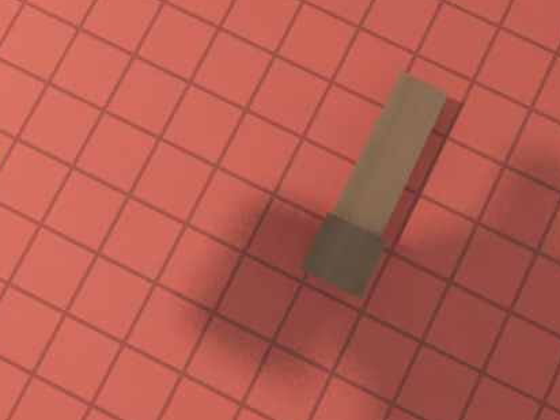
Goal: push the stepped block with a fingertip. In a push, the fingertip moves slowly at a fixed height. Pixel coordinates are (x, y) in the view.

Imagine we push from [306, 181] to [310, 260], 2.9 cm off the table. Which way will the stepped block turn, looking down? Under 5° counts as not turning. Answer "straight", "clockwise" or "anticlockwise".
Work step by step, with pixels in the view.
In the view, it goes mostly down.
The center of mass is at [363, 210].
The push's line passes left of the center of mass.
Pushing down, left of the center of mass, turns it counterclockwise.
Answer: anticlockwise
